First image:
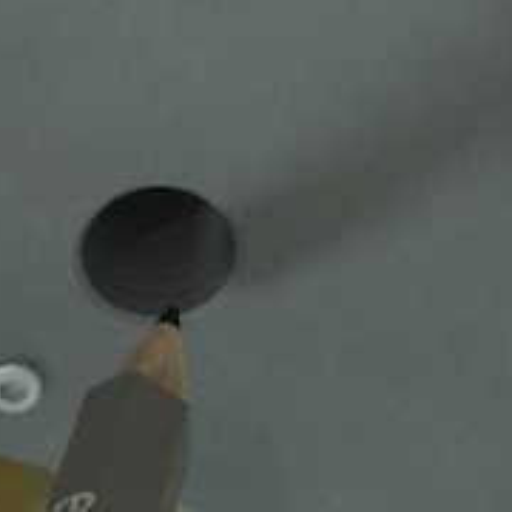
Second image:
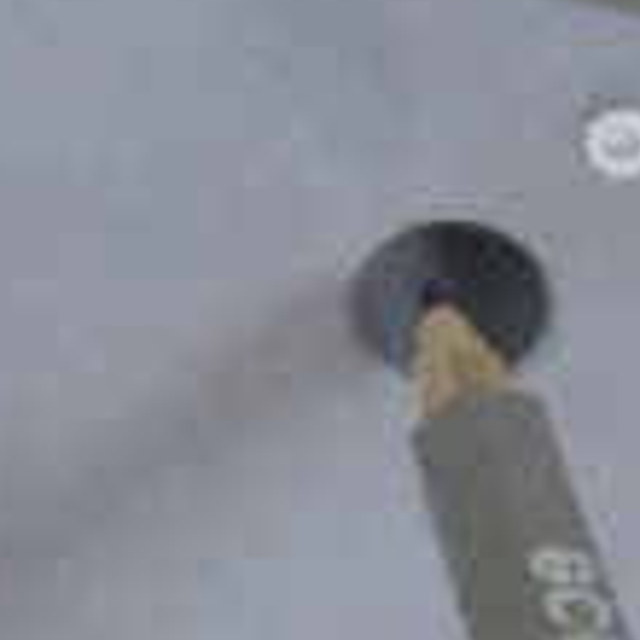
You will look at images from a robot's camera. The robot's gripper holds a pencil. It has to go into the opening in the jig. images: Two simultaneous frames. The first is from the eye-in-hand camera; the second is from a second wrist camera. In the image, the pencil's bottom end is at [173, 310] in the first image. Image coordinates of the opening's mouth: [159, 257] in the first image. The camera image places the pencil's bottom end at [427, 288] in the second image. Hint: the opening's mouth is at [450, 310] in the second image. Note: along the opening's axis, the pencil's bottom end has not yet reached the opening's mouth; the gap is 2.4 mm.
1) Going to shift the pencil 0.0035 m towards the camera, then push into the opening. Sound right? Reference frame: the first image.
Not yet. Swing the pencil's rear end 16 degrees right and 6 degrees away from the camera, pivoting on its leading end. Then make that move, and push it straight in.
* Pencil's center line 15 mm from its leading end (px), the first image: [139, 419]
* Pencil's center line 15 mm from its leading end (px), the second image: [479, 440]
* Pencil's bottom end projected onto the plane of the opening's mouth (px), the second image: [430, 265]
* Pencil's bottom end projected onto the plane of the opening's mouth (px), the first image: [169, 292]
